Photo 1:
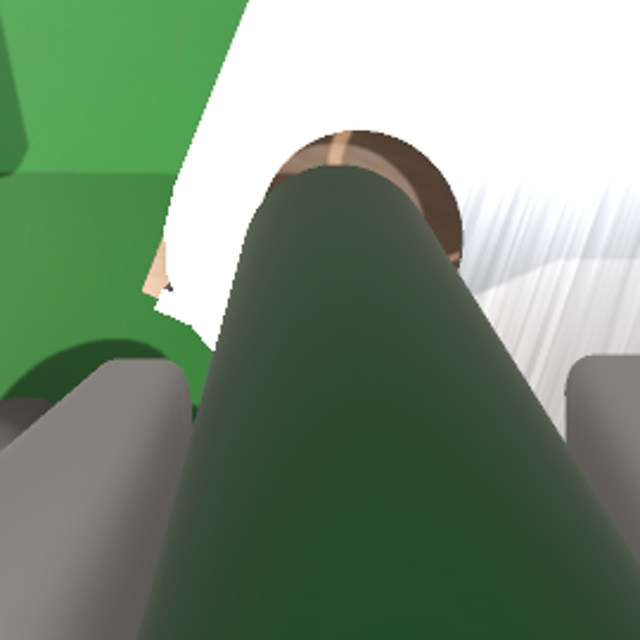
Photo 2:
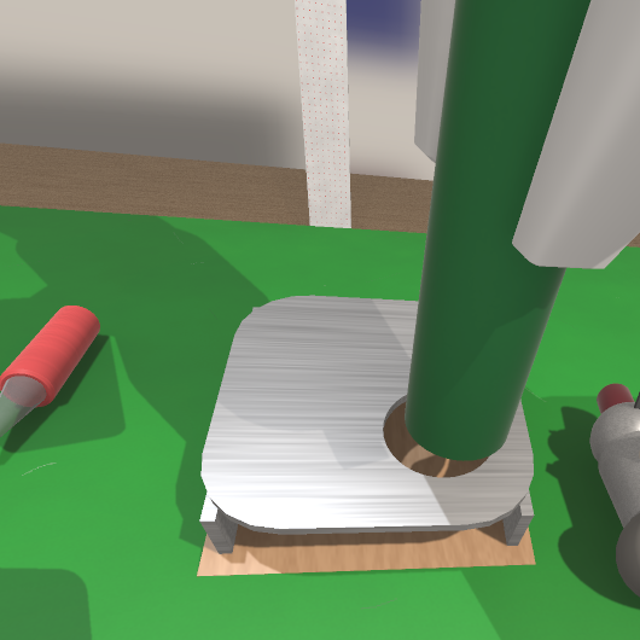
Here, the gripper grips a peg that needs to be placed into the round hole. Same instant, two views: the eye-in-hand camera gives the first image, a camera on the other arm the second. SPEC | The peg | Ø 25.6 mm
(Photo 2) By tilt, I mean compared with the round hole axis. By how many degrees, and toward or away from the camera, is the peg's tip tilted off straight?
5.7 degrees, toward the camera.

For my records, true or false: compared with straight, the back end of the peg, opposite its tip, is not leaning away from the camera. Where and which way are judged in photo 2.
False

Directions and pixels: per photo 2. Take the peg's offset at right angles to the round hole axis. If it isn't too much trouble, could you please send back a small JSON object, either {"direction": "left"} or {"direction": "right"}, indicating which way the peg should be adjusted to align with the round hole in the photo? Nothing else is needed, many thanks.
{"direction": "left"}

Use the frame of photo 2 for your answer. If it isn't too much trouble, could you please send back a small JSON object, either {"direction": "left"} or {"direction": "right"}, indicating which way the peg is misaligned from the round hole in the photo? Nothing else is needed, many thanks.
{"direction": "right"}

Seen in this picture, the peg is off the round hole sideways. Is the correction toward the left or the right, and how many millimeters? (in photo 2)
Toward the left, 3.8 mm

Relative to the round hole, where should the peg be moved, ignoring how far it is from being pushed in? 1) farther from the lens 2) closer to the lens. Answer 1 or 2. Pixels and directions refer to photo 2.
1

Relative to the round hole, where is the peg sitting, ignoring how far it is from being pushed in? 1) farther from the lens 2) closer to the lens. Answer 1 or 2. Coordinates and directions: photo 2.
2
